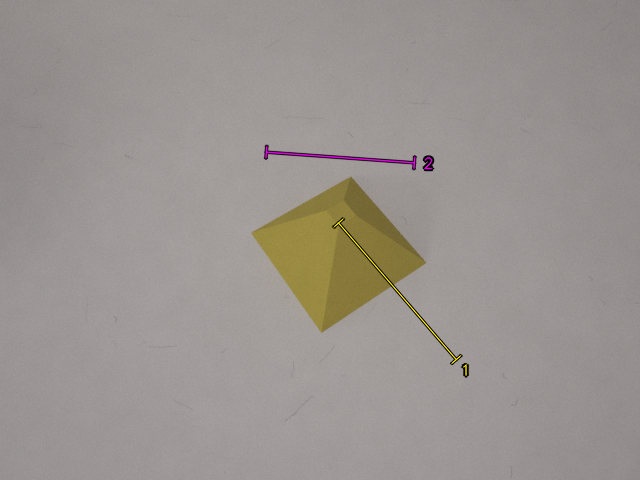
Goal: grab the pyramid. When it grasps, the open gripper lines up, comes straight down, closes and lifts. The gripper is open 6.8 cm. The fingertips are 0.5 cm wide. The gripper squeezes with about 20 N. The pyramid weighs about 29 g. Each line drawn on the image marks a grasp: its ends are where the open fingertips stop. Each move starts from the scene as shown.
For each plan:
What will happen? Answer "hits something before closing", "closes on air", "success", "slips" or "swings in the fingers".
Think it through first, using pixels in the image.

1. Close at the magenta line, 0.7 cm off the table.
Open fingertips: (266, 152) and (414, 162)
Way in: clear.
Between the pads: nothing. They close 1.1 cm to the side of it.
Answer: closes on air

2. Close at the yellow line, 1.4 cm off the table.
Open fingertips: (338, 222) and (456, 359)
Way in: a finger hits the pyramid at (334, 207).
Answer: hits something before closing
